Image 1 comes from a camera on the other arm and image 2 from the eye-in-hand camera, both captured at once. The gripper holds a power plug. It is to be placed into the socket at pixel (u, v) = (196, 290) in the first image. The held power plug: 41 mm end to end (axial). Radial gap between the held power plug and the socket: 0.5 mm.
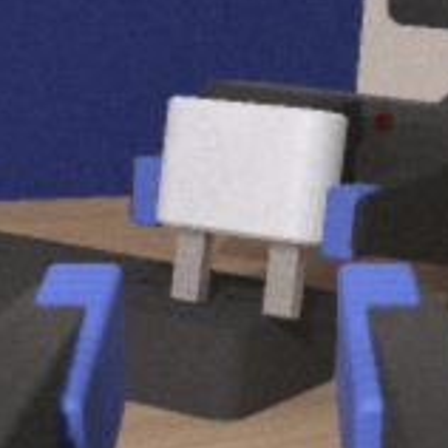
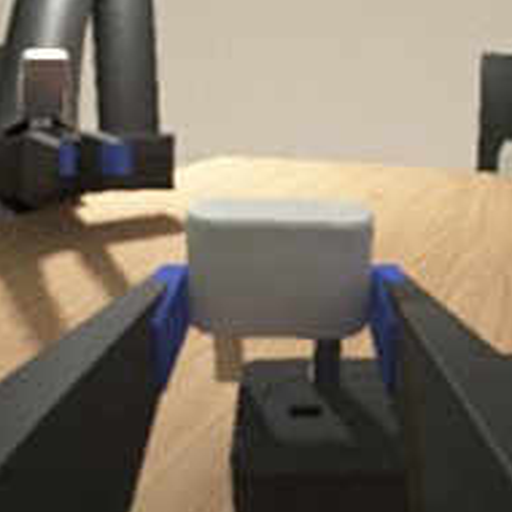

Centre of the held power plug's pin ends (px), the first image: (233, 309)
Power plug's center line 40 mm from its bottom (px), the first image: (256, 113)
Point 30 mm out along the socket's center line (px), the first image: (205, 152)
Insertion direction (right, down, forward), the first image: [-0.08, 0.97, 0.23]
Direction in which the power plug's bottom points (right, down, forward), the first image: [-0.12, 0.99, 0.11]
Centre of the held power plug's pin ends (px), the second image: (277, 380)
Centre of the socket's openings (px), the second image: (356, 410)
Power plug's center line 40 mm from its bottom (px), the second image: (279, 215)
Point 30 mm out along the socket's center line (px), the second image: (361, 276)
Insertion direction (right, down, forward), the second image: [0.00, 0.94, 0.33]
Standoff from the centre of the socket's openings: 0.7 mm
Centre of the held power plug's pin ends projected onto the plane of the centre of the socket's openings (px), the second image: (277, 383)
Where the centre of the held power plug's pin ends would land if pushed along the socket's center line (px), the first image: (233, 312)

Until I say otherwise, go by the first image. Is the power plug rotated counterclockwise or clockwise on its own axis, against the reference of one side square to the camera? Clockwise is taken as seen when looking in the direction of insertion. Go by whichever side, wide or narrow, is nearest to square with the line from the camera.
Clockwise

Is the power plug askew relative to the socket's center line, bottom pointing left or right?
Left

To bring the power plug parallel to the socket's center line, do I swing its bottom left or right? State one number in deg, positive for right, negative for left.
3

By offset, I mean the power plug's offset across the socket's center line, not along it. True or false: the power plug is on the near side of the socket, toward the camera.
True

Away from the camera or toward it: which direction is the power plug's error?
Toward the camera.

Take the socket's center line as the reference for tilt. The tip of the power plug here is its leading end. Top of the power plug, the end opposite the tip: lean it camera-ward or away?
Camera-ward
